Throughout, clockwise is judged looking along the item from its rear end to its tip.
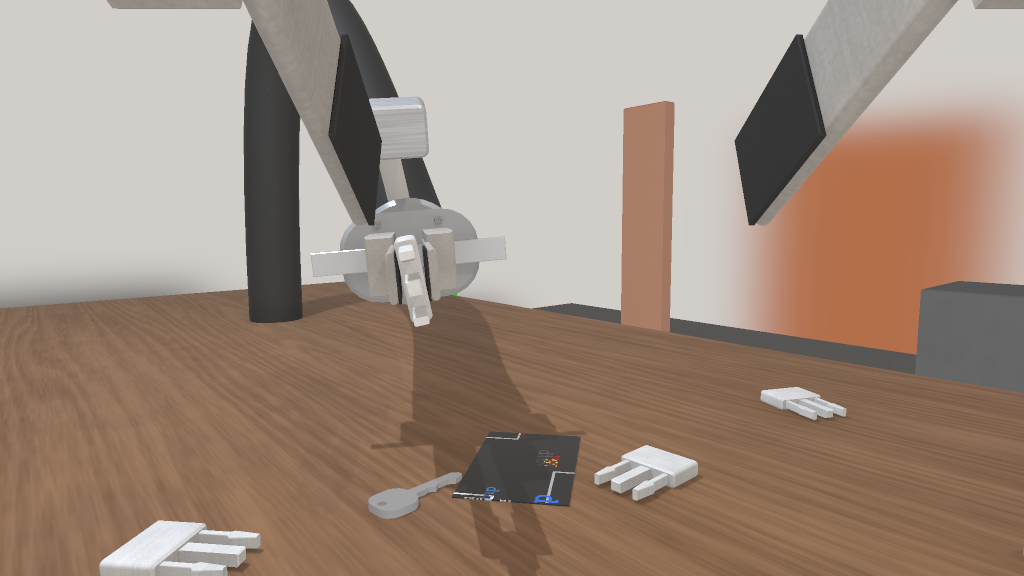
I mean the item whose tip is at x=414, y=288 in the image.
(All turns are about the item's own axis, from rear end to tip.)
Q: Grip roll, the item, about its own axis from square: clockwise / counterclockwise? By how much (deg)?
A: 7° clockwise
